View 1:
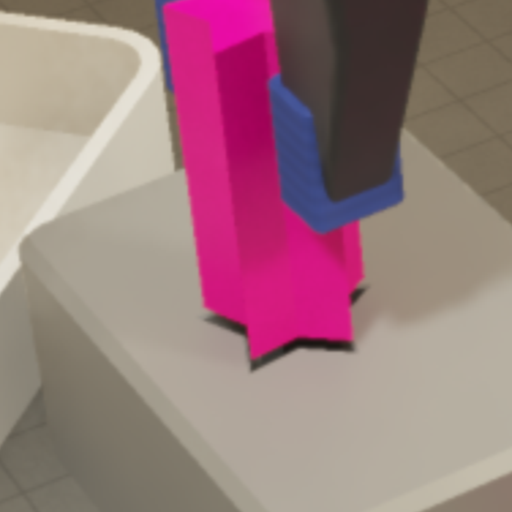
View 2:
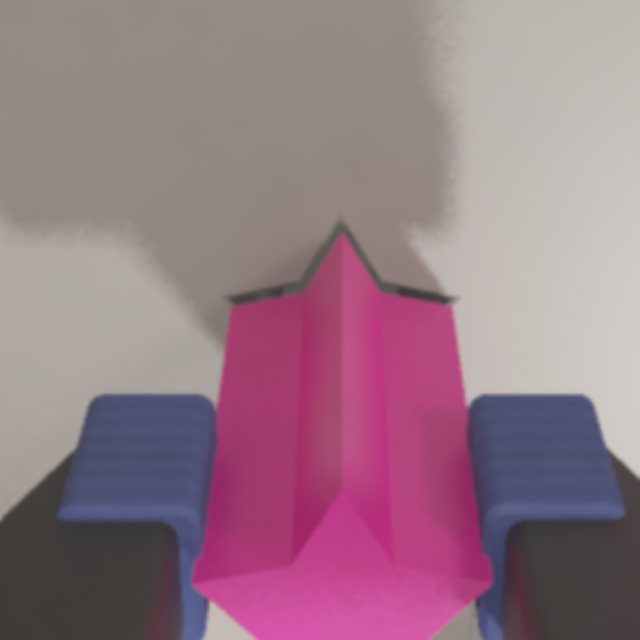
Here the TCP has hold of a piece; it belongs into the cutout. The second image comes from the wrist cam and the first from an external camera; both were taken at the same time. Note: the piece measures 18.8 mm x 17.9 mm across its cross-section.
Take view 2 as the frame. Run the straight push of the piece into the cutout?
Yes. It's lined up and straight, so push it straight in.
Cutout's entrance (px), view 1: (289, 317)
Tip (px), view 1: (289, 308)
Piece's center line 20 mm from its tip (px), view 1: (272, 163)
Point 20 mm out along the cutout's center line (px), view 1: (273, 173)
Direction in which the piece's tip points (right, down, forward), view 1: [0.09, 0.78, 0.62]
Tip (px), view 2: (342, 339)
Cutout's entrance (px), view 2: (340, 332)
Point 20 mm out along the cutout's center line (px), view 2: (340, 449)
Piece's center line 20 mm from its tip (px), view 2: (342, 458)
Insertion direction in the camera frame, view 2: [-0.02, -0.51, 0.86]
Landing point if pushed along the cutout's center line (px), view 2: (341, 332)
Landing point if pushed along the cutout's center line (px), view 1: (290, 318)
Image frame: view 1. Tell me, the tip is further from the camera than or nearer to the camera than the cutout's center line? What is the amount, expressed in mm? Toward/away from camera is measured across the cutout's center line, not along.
Nearer, 0.1 mm
